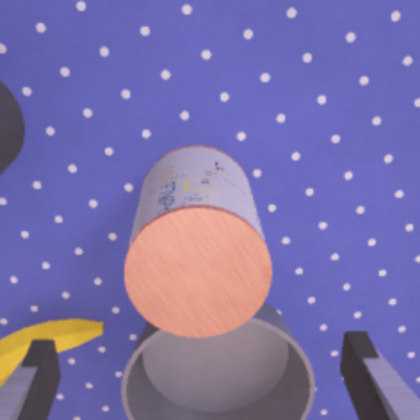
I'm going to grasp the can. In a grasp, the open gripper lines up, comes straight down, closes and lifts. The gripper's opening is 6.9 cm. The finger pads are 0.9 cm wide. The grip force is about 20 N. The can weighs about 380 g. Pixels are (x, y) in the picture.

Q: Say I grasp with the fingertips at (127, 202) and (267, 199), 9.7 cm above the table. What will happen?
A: It slips out as the fingers close.
